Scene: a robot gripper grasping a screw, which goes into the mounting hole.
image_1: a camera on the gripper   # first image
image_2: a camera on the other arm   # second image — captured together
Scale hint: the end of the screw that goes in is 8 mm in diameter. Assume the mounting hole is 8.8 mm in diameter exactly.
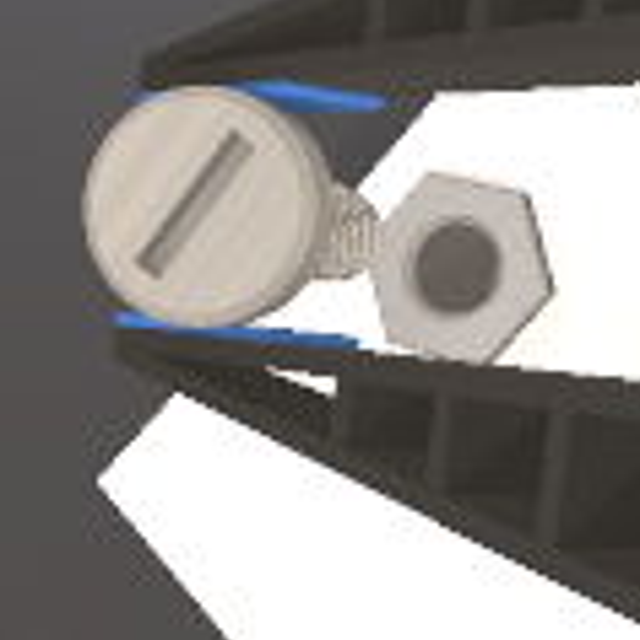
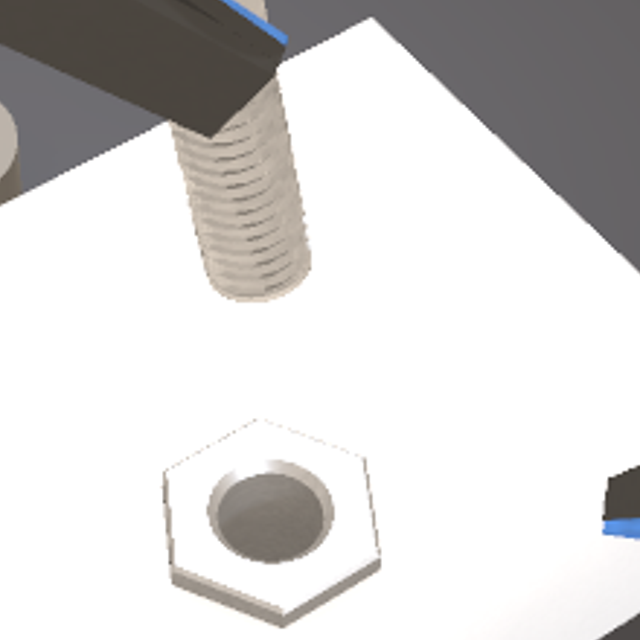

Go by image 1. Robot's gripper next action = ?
Swing the screw's tail end 11° further from the camera, pivoting on its leading end. Shift the screw 1.4 mm toward the bottom of the picture and 1.4 mm further from the camera. Then guide it straight in.
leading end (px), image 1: x=337, y=234
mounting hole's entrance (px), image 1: x=453, y=268
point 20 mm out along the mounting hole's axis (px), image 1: x=374, y=256
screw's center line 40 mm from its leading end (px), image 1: x=196, y=205
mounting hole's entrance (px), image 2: x=270, y=510
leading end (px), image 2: x=259, y=265
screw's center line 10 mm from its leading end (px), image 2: x=237, y=164
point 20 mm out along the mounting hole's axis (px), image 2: x=278, y=360
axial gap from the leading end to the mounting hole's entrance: 31.9 mm
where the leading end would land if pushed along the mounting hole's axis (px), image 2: x=249, y=518
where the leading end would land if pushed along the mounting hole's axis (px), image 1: x=468, y=256
